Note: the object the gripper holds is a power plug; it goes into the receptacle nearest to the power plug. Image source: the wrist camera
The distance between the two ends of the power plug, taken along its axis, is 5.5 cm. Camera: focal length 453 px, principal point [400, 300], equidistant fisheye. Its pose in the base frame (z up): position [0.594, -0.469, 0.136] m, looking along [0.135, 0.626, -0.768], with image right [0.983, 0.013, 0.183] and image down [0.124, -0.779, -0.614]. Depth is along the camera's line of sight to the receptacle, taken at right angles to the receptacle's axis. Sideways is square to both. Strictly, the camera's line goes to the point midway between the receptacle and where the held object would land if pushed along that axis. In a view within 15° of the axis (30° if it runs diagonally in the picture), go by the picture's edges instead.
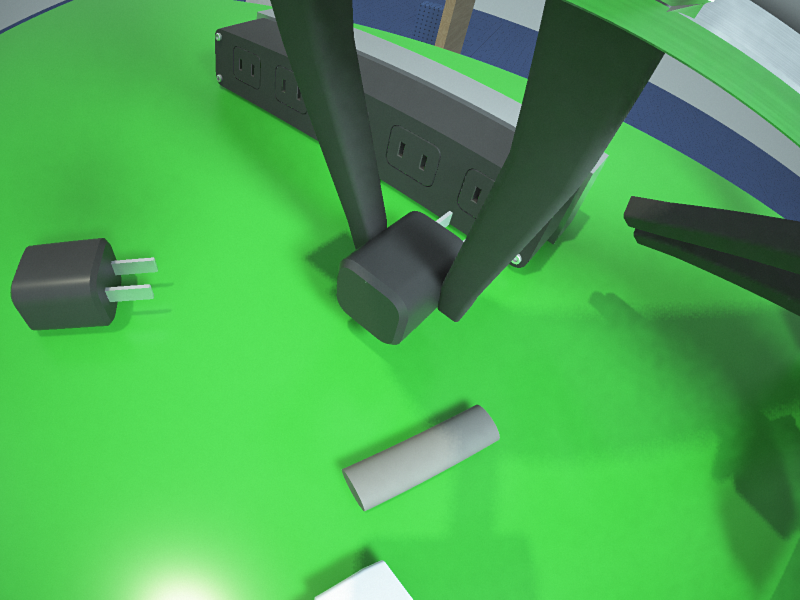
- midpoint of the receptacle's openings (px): [488, 202]
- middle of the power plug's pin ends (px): [463, 226]
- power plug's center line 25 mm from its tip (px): [423, 258]
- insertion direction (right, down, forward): [0.61, -0.54, 0.58]
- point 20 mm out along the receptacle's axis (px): [464, 222]
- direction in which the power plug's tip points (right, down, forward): [0.63, -0.55, 0.55]
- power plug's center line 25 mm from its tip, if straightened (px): [424, 258]
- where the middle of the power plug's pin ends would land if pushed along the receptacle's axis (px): [495, 199]
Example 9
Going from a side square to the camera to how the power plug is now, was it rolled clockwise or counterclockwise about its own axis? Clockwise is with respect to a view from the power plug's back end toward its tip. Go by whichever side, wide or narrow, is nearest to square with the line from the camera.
counterclockwise
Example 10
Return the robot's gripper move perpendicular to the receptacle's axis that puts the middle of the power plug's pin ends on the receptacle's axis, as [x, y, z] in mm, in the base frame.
[-1.8, 1.4, -3.2]
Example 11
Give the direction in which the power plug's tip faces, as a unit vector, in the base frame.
[0.62, 0.78, 0.03]
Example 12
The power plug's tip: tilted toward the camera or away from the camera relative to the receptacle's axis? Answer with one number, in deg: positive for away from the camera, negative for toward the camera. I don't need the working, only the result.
-2
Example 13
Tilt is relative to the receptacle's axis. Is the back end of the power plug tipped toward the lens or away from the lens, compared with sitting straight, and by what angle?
Away from the lens, 2°
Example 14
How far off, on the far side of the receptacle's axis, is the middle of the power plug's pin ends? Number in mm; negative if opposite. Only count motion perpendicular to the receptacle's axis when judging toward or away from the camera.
-3.8
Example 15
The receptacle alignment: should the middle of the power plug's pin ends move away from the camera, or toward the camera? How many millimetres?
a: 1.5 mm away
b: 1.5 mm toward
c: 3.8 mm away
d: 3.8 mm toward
c
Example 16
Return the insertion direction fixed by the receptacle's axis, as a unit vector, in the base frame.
[0.61, 0.79, 0.00]
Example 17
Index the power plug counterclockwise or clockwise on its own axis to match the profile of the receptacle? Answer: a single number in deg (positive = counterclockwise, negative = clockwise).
0
